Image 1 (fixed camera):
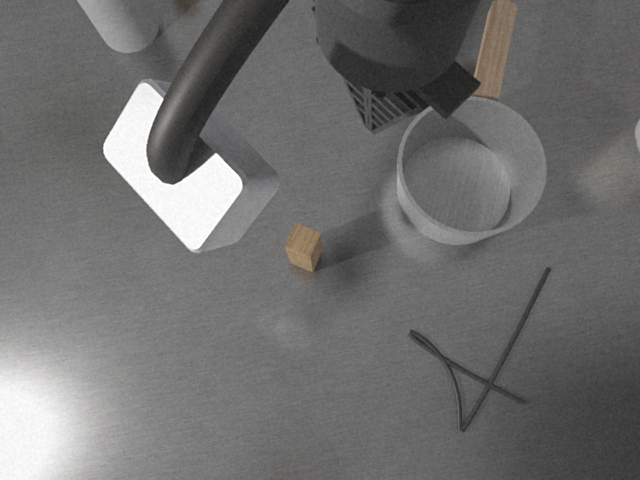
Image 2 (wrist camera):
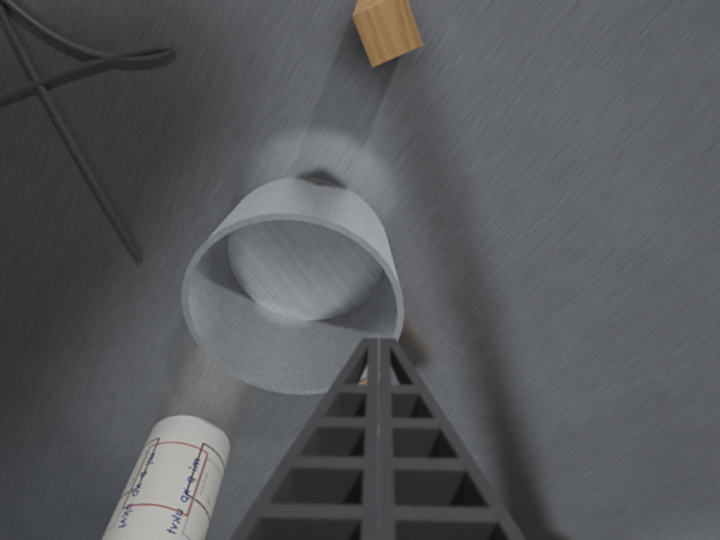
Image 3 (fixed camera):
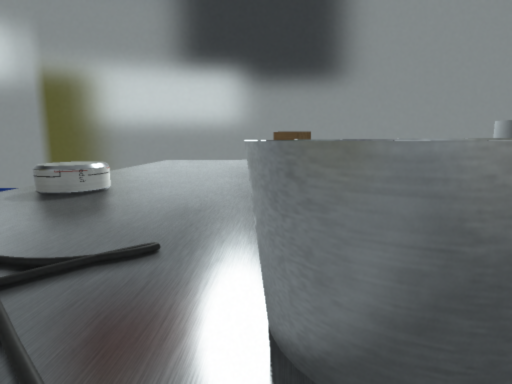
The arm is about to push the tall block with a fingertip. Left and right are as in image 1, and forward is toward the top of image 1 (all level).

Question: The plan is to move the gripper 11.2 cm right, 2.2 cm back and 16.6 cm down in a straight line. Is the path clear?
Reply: No.
